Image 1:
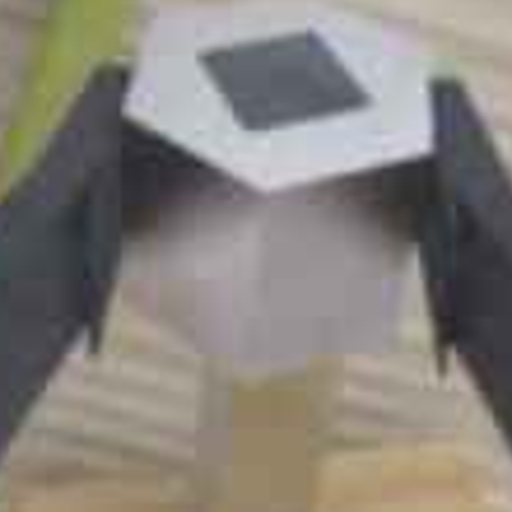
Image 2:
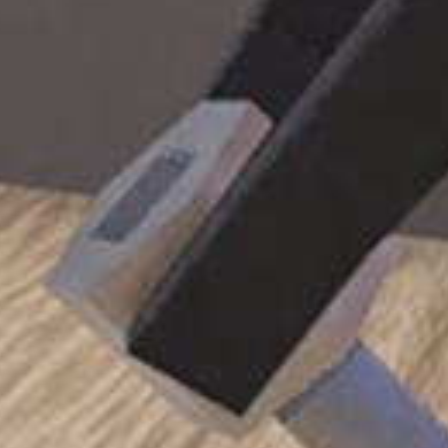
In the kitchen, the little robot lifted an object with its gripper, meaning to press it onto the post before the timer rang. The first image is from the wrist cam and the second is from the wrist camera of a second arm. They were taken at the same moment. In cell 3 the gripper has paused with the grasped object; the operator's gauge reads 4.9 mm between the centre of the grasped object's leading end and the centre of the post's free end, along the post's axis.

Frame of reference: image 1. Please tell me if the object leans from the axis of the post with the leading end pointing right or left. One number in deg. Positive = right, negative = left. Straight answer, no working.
2
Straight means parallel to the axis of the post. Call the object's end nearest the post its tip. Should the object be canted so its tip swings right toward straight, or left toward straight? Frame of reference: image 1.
Left
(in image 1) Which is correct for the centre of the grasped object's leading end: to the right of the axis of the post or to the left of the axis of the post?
left
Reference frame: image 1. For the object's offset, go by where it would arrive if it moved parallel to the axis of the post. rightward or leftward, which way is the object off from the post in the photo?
leftward
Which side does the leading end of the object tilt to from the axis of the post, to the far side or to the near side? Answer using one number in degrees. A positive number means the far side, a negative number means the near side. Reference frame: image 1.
-1
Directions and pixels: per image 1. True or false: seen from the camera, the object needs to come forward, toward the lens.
False
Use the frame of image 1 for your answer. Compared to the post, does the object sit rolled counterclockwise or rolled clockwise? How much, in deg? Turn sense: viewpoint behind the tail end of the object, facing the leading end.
11° counterclockwise
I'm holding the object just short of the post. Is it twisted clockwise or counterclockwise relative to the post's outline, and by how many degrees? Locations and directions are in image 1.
Counterclockwise, 11 degrees.
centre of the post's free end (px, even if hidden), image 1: (284, 285)
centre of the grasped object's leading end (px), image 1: (264, 263)
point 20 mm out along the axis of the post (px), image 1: (308, 140)
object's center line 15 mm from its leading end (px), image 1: (276, 149)
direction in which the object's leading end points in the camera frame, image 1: [-0.06, 0.87, 0.49]
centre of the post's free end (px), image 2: (311, 371)
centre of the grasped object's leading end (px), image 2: (295, 339)
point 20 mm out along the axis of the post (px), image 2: (186, 247)
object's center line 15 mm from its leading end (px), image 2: (199, 247)
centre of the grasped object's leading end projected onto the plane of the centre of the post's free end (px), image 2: (325, 369)
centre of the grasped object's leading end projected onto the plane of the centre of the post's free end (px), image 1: (259, 297)
